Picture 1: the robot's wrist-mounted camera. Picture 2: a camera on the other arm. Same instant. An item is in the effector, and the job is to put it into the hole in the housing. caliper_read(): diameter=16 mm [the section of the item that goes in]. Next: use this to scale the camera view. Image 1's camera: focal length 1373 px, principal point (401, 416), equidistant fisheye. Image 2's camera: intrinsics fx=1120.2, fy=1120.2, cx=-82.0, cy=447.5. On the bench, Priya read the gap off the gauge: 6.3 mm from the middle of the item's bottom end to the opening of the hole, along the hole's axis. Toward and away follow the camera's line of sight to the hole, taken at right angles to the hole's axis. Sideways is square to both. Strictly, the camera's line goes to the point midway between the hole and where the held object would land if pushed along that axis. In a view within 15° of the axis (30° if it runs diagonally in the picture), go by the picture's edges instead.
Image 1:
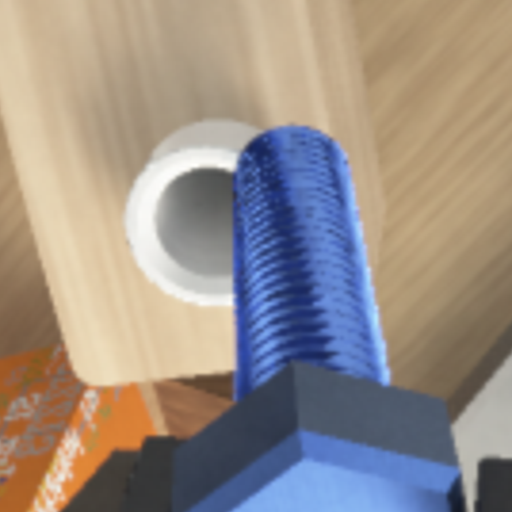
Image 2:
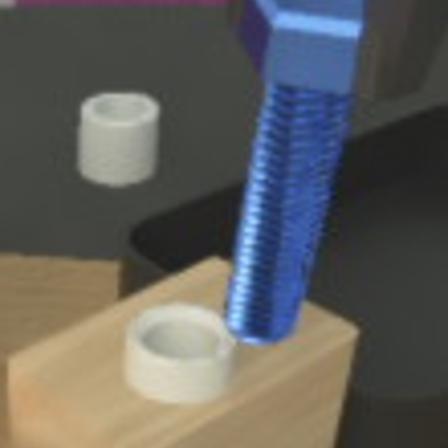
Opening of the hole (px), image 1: (210, 228)
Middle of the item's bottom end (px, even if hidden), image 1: (290, 176)
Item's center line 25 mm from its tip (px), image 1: (300, 267)
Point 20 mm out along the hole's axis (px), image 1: (183, 289)
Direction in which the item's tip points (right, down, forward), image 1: [-0.11, -0.58, 0.80]
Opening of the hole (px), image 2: (181, 332)
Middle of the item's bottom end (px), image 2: (258, 321)
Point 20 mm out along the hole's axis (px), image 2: (189, 256)
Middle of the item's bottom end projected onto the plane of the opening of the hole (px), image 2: (254, 345)
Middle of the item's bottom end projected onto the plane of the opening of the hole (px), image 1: (296, 159)
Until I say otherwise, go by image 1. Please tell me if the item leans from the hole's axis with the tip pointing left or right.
Left
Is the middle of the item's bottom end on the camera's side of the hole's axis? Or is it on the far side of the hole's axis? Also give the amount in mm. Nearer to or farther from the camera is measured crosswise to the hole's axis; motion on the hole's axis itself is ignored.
14.5 mm to the camera's side
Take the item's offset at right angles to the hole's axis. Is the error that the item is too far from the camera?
No
